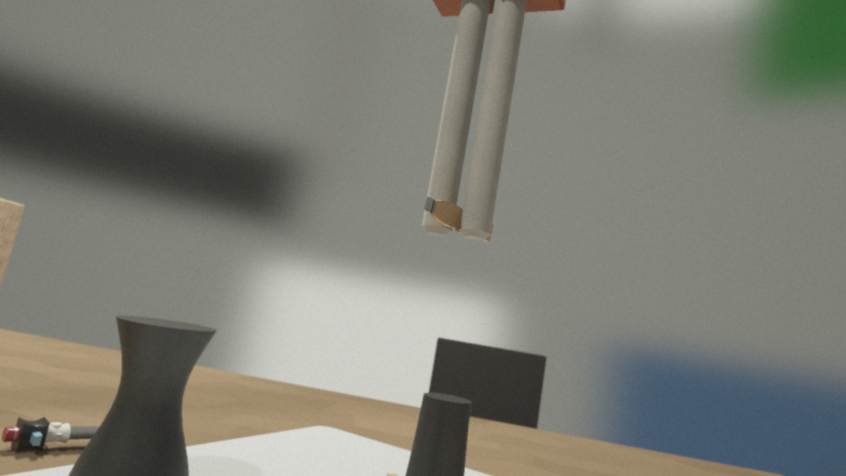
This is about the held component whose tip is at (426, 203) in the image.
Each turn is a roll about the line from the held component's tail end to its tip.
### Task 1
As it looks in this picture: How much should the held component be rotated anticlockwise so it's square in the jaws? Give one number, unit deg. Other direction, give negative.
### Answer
6.5
